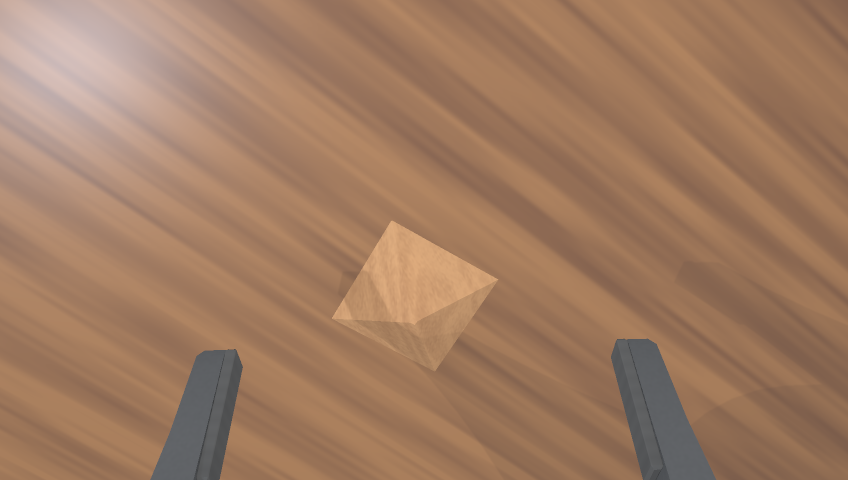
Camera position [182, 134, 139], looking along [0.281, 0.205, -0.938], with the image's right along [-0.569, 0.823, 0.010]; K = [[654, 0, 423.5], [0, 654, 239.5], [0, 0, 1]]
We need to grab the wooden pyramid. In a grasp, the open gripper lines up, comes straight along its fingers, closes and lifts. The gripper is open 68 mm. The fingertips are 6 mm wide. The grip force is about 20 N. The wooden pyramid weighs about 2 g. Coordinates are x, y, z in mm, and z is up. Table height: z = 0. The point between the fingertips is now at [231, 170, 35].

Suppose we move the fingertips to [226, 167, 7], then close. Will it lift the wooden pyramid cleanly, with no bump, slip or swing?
No.

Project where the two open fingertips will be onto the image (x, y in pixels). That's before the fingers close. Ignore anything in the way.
[272, 266] and [582, 258]

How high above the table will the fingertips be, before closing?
7 mm

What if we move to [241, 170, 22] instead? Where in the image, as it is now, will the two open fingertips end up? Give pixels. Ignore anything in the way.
[233, 357] and [566, 348]

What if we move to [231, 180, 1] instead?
[313, 304] and [605, 296]

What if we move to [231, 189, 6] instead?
[344, 332] and [641, 324]

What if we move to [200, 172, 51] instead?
[331, 266] and [798, 254]

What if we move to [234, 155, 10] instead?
[200, 271] and [517, 263]
